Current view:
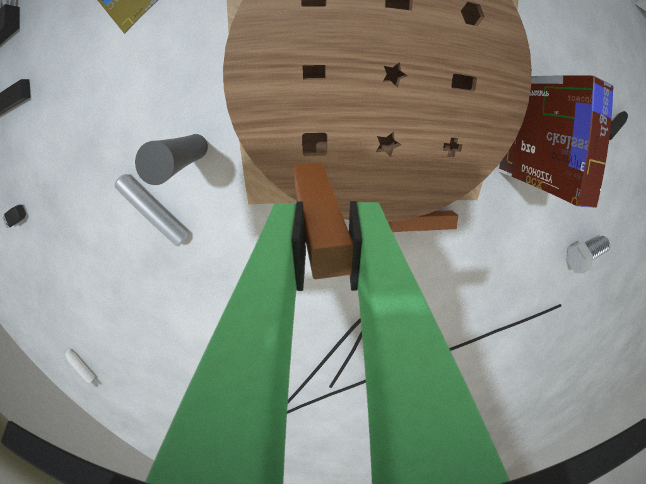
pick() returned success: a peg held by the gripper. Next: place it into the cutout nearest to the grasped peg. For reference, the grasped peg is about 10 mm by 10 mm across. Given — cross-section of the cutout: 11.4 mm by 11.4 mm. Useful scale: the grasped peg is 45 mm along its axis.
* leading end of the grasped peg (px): [308, 176]
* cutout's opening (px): [314, 144]
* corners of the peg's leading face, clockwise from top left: [293, 164], [322, 162], [322, 186], [295, 189]
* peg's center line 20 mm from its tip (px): [317, 206]
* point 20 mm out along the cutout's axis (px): [316, 162]
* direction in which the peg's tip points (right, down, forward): [-0.17, -0.63, 0.76]
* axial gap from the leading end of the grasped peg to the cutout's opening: 35.0 mm
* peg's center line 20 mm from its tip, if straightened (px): [310, 206]

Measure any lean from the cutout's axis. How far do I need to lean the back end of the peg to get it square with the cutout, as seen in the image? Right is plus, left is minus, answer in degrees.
-5.9°

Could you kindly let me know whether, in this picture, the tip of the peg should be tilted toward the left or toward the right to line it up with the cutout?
The tip should be tilted toward the right.

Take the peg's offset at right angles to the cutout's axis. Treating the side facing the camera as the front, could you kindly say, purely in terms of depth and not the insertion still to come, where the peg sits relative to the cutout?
In front of it

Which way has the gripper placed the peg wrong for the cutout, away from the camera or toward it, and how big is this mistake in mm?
Toward the camera, 2.1 mm.

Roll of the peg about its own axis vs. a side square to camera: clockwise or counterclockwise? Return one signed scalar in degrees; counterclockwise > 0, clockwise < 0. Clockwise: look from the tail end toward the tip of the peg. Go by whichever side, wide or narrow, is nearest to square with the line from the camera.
-11.7

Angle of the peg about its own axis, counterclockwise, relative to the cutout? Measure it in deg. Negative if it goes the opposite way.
0.9

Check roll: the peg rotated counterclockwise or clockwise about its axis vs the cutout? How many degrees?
0.9 deg counterclockwise

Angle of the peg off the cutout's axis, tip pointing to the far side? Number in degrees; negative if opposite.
-0.4
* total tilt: 5.9 deg
